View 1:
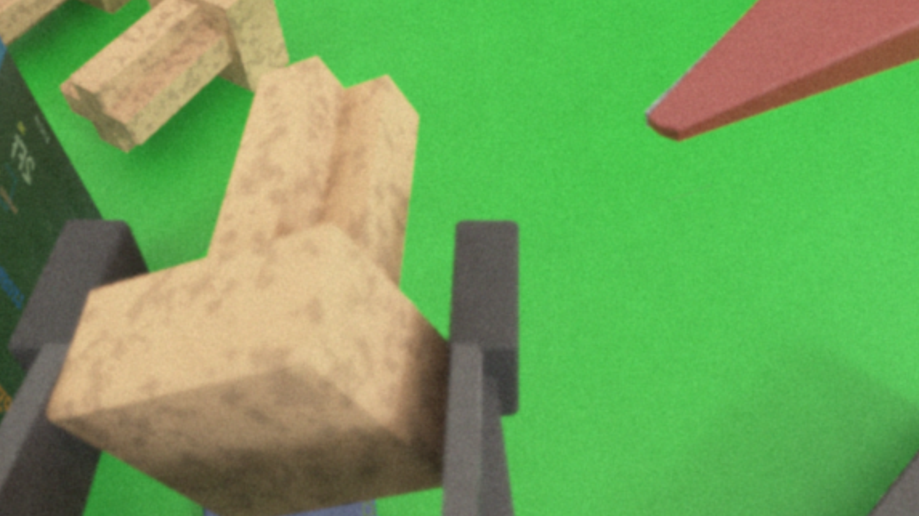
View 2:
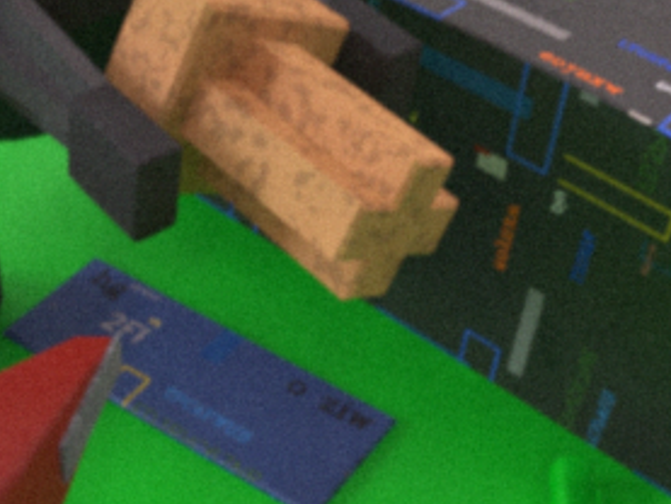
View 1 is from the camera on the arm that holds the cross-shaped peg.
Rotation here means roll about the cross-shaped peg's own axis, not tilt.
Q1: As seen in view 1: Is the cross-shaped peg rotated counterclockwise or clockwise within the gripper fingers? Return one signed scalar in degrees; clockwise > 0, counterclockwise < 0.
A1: -24

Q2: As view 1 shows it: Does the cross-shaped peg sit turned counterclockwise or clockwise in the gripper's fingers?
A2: Counterclockwise

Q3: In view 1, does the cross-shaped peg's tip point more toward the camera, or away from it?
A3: Away

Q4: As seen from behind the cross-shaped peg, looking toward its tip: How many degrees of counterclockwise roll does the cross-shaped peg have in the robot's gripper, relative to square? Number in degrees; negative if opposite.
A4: 24
